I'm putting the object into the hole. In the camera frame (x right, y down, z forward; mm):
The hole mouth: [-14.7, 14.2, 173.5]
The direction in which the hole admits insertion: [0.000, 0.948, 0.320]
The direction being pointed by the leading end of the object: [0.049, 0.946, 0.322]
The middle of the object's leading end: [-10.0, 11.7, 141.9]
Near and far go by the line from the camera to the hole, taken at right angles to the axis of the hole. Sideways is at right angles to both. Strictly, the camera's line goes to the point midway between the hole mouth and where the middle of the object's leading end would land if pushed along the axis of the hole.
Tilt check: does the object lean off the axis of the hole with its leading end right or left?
Right
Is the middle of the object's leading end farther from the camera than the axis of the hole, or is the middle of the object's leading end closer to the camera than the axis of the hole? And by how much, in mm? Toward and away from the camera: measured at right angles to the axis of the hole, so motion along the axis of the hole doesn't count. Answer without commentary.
29.4 mm closer
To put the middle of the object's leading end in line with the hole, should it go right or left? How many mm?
2.1 mm left
